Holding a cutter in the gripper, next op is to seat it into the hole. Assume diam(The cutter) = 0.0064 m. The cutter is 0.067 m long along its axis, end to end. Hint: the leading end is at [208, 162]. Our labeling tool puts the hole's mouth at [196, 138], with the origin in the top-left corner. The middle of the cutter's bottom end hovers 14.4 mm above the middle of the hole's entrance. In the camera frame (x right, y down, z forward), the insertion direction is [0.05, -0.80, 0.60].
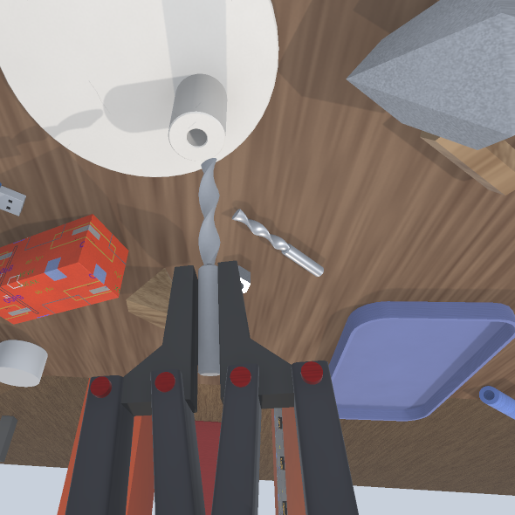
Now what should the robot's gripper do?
Swing the cutter's tail end 4 degrees left and 14 degrees toward the camera, pivoting on its leading end. Shift the cutter 4.8 mm left and 1.7 mm away from the camera. Then push it straight in.
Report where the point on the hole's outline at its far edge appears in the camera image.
[196, 146]
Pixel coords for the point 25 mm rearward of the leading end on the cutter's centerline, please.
[209, 231]
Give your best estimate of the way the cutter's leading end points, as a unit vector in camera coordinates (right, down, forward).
[0.00, -0.92, 0.38]
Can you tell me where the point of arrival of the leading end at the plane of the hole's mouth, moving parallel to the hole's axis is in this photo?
[210, 135]
